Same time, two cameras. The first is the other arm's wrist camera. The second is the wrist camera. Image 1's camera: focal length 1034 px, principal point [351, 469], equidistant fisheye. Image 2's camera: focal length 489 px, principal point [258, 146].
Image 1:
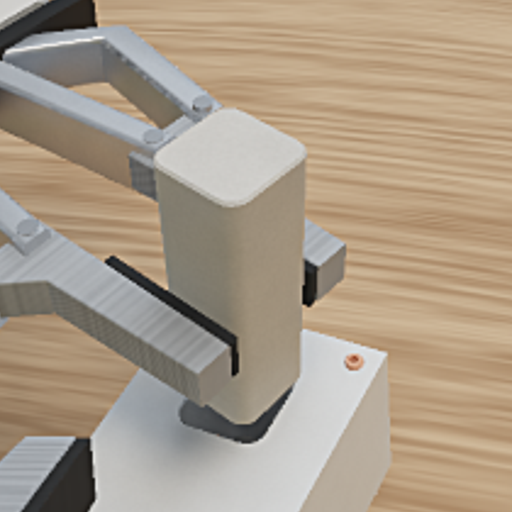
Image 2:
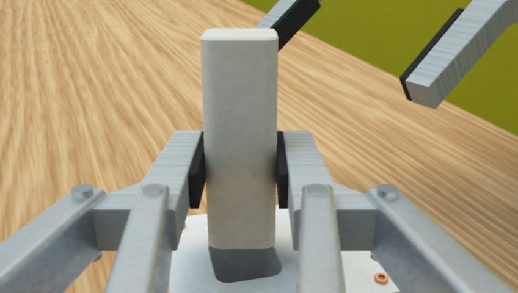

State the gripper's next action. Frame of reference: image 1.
Swing the gripped workpiece's top 5.1° left and 4.7° away from the camera, pivoting on its bottom. Turn it 13.9° counterclockwise, as seen from its top. Shift the gripped workpiece 2 mm left and 1 mm away from the camera. Then guide it straight in.
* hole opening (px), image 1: [236, 398]
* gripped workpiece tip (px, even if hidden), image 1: [240, 376]
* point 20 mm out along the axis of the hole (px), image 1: [222, 334]
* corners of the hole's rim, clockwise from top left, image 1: [217, 352], [299, 377], [256, 447], [172, 419]
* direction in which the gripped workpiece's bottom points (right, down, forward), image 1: [-0.05, 0.53, 0.84]
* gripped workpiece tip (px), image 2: [242, 232]
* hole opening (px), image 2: [244, 256]
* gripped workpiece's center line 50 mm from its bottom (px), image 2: [240, 73]
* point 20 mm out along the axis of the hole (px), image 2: [244, 203]
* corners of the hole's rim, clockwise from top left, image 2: [207, 240], [267, 232], [284, 273], [217, 284]
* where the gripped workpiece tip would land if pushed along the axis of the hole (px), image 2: [242, 252]
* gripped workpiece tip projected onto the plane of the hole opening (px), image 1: [245, 400]
